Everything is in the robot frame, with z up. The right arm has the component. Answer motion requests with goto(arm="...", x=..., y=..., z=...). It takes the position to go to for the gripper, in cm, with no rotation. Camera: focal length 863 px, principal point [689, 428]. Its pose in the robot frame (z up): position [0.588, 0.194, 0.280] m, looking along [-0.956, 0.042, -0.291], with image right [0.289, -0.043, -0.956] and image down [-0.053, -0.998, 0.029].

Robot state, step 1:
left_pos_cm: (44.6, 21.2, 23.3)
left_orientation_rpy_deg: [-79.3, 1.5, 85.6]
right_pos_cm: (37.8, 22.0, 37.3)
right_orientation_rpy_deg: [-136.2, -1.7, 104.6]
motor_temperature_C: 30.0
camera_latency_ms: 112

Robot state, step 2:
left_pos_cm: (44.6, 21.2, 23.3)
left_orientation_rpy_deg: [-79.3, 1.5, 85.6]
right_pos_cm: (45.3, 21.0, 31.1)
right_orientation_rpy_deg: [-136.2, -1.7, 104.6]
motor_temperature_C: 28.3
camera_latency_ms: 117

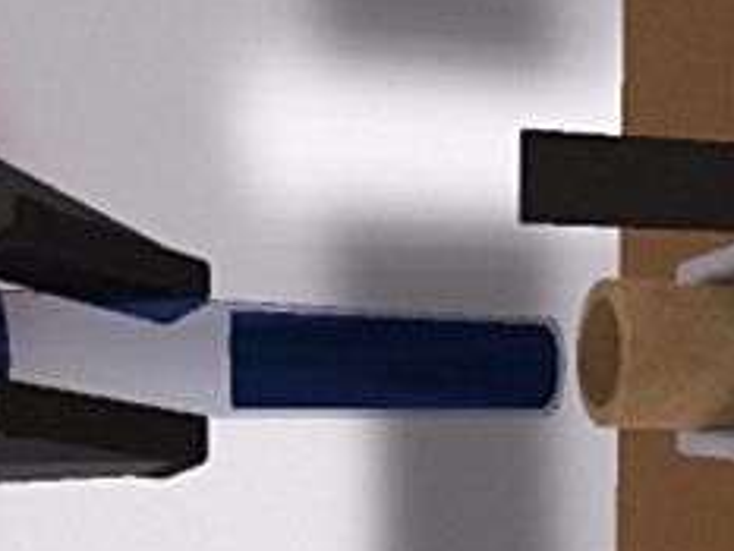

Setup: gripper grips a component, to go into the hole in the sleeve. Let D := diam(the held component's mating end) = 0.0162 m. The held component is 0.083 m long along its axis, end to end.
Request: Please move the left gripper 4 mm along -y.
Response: goto(arm="left", x=44.6, y=20.8, z=23.3)
